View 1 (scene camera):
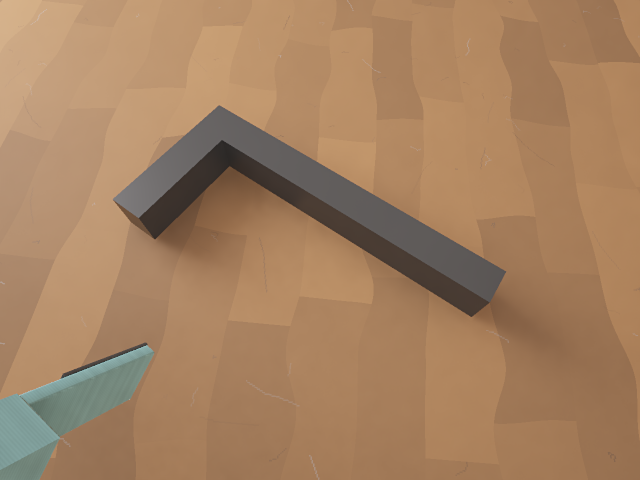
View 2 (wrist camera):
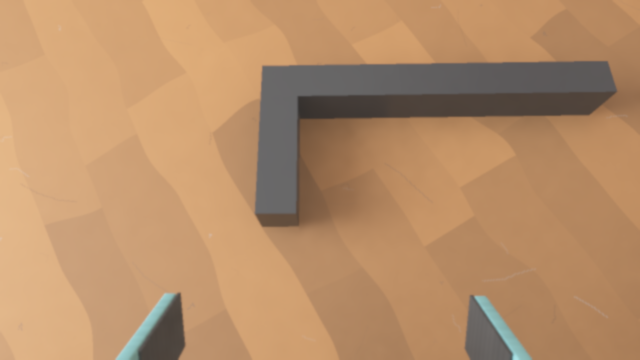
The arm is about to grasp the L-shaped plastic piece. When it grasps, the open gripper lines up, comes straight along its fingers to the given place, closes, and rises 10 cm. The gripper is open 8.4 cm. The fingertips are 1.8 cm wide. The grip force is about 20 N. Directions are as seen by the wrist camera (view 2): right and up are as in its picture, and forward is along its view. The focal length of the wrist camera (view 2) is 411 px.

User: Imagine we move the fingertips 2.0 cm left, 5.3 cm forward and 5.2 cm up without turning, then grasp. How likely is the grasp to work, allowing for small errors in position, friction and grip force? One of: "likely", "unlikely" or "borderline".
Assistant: likely

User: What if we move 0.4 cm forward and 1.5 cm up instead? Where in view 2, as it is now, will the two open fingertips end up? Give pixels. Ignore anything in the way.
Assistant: (188, 264) and (461, 266)

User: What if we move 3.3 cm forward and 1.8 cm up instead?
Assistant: (212, 243) and (435, 244)

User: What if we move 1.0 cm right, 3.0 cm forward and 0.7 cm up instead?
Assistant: (237, 273) and (464, 275)

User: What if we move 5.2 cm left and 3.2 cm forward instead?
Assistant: (72, 290) and (296, 292)
